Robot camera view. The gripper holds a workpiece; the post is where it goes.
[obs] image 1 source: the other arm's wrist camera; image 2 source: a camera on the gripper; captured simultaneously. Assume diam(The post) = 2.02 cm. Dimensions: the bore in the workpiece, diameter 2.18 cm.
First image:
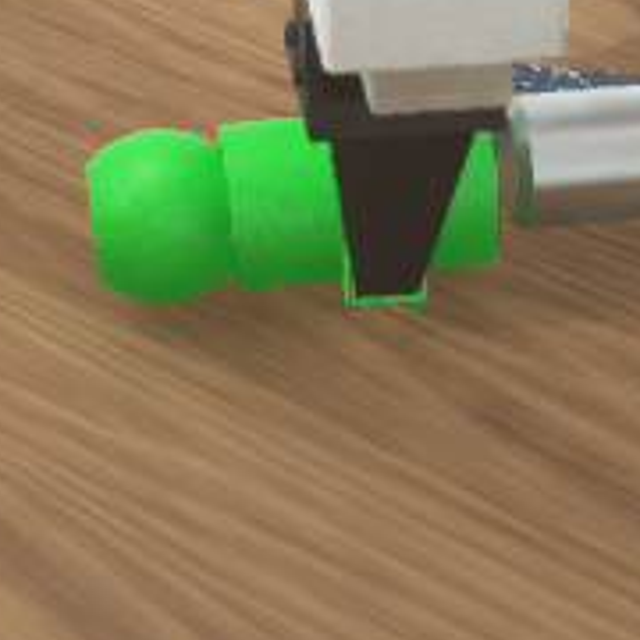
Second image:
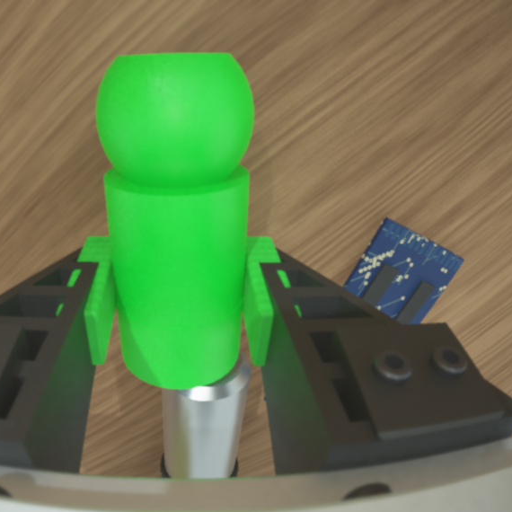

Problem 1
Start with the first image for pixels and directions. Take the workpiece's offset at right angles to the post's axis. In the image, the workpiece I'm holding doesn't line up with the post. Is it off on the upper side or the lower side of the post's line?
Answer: lower
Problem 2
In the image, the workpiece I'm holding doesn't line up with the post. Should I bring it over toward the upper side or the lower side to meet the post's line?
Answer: upper
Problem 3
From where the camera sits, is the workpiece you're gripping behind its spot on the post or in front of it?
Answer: In front
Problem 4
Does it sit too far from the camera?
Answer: No.
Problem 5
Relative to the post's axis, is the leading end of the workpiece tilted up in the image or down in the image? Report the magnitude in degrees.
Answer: 2° up
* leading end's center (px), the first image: [483, 179]
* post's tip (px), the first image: [506, 163]
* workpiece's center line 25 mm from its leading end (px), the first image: [316, 198]
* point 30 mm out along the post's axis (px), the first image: [308, 180]
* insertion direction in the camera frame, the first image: [1.00, -0.09, 0.05]
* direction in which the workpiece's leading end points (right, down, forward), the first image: [0.99, -0.12, 0.05]
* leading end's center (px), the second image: [180, 348]
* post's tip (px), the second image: [206, 360]
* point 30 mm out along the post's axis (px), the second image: [212, 238]
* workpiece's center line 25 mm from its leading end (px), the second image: [178, 241]
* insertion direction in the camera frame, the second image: [0.02, 0.86, 0.51]
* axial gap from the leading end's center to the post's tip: 4.5 mm
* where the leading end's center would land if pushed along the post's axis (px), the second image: [180, 363]
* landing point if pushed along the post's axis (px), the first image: [513, 177]
